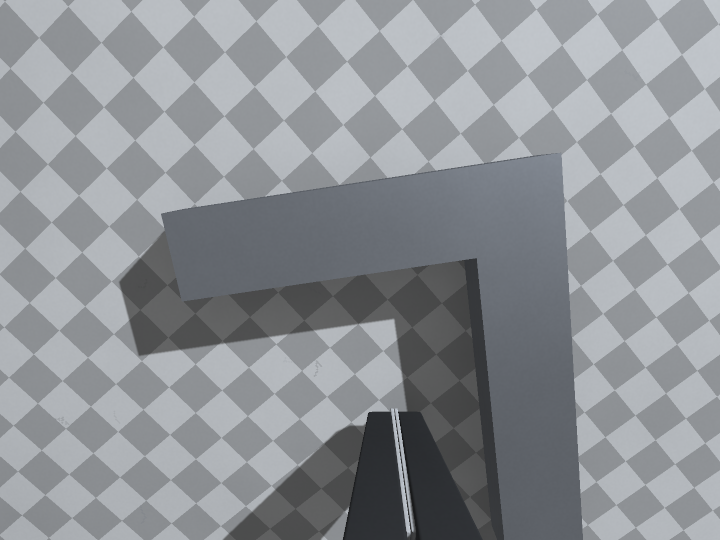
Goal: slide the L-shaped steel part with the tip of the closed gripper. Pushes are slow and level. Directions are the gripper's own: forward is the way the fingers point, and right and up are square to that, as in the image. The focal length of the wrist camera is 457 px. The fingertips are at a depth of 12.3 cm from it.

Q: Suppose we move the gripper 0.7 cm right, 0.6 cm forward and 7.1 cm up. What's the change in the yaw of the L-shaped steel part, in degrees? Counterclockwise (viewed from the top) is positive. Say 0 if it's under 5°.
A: -10
